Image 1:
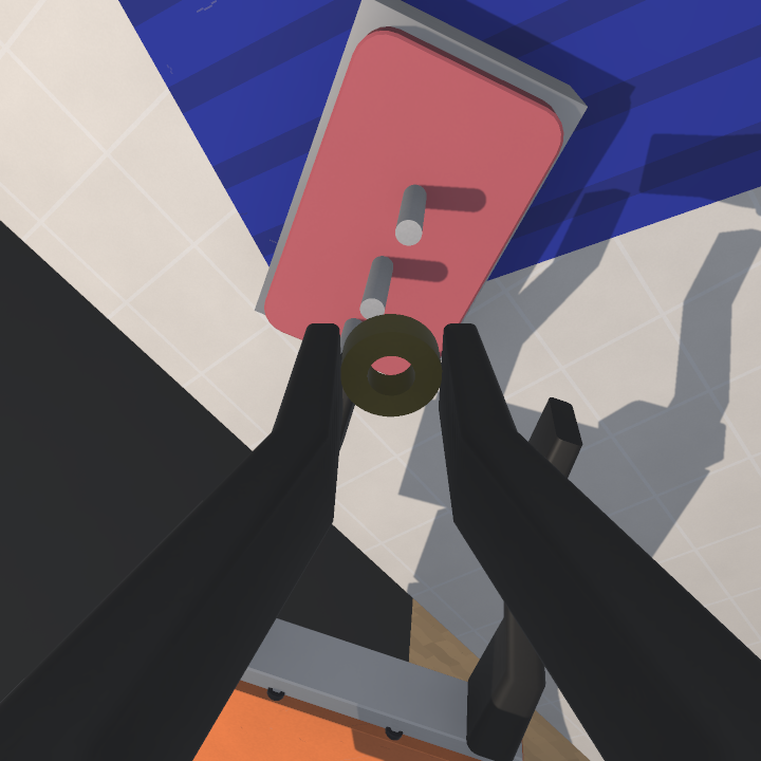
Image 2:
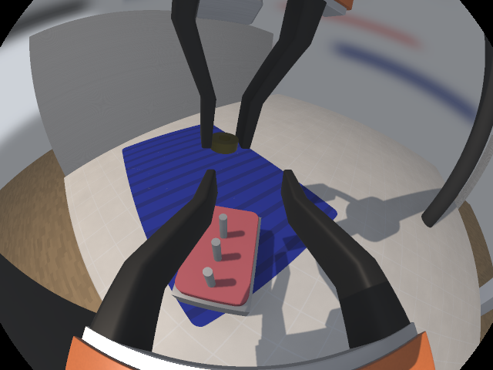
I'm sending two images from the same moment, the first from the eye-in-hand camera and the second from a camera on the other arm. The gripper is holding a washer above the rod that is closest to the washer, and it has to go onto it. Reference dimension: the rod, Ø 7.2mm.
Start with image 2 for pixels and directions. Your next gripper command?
Tilt the washer's back end 6° to the left, pivoting on its leading end. Shift the washer 0.5 mm to the left and 2.4 mm toward the viewer. Then guide it straight on.
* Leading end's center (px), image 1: (390, 356)
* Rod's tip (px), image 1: (408, 232)
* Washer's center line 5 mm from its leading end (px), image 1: (391, 371)
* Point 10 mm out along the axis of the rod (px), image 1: (406, 247)
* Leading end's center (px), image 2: (223, 147)
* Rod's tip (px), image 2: (223, 216)
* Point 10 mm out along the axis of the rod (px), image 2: (222, 209)
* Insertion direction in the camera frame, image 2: [-0.08, 0.75, 0.66]
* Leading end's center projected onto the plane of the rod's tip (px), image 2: (223, 214)
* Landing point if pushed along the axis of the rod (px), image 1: (412, 224)

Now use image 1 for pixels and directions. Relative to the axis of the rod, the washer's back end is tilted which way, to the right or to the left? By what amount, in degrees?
Right, 6°

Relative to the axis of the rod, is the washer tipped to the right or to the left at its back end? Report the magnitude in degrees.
Right, 6°

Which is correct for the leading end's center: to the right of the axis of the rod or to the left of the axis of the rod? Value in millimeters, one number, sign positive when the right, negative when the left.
0.6

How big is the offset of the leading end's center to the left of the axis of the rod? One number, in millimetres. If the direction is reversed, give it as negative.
-0.6

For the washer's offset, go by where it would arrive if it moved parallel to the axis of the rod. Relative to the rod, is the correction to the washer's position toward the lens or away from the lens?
Away from the lens

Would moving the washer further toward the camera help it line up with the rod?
No
